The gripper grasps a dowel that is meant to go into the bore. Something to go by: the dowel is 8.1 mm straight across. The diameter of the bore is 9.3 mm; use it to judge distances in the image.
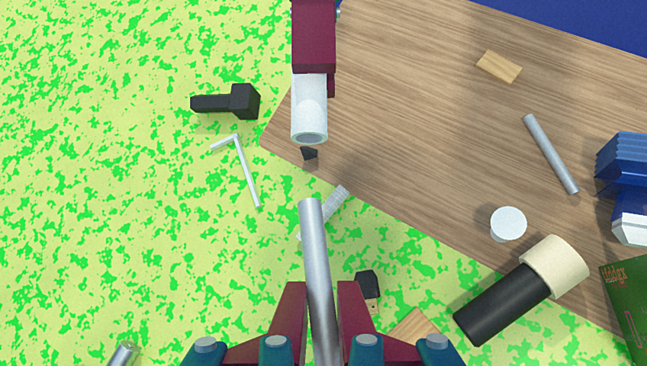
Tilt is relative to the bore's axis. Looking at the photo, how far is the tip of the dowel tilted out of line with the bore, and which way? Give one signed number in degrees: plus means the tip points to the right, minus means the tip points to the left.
-6°

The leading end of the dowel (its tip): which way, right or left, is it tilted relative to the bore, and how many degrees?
Left, 6°

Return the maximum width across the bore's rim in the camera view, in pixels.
27 px

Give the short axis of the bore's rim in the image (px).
10 px

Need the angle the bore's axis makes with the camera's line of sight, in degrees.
69°

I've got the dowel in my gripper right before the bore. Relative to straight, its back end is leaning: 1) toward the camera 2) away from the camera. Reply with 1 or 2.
1

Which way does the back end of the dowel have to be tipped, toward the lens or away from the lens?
Away from the lens

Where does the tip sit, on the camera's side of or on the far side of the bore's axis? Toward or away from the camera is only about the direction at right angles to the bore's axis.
far side

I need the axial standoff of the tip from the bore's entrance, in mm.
20.7 mm

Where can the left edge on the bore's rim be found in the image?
(295, 138)

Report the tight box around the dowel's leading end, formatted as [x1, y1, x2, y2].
[297, 197, 320, 208]

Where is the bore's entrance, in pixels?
(309, 138)

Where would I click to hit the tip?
(309, 203)

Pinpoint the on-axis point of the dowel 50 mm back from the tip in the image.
(327, 358)

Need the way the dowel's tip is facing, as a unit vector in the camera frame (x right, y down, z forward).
[-0.12, -0.88, 0.47]

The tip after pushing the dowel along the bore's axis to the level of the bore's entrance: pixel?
(308, 145)

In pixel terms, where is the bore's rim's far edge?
(309, 143)
